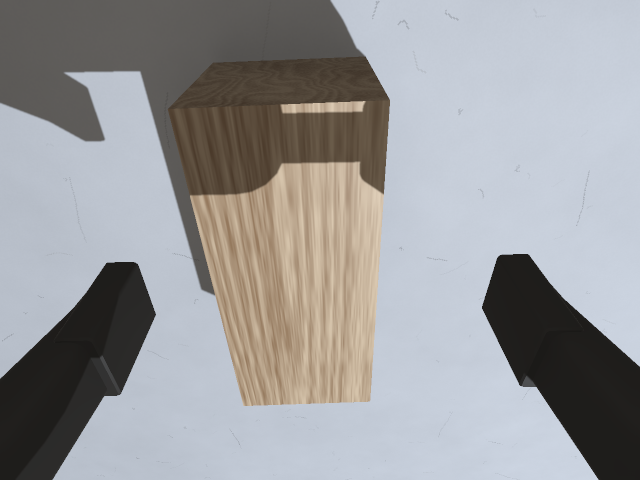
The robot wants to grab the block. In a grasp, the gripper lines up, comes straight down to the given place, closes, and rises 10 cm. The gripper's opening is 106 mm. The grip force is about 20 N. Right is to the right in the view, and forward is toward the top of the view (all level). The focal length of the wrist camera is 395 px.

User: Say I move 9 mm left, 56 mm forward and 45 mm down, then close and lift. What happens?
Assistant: It's held firmly, and lifts cleanly.

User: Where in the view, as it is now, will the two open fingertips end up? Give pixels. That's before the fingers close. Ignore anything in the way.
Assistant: (123, 64) and (453, 58)

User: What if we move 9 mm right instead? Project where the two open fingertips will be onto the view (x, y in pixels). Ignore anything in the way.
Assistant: (176, 289) and (516, 282)
